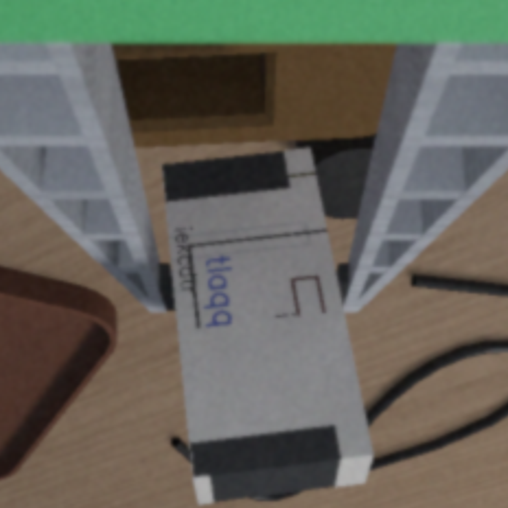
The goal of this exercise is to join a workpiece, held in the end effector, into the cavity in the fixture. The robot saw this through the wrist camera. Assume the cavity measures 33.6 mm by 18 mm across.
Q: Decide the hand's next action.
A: Swing the workpiece's rear end 3.1 degrees left and 3.9 degrees to the near side, pivoting on its tip. Shift the workpiece 8.5 mm left and 2.5 mm to the far side. Then push it straight in.
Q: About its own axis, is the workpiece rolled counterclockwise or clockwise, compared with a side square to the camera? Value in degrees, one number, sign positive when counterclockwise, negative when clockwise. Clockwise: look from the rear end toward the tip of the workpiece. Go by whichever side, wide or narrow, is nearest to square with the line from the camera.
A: -3.8
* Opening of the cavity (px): (191, 94)
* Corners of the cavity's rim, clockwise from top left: (110, 66), (267, 59), (265, 120), (120, 127)
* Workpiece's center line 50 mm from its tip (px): (270, 401)
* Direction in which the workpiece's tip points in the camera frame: [-0.13, -0.86, 0.49]
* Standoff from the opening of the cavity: 27.7 mm
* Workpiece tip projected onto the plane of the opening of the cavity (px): (228, 83)
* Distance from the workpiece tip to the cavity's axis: 8.8 mm
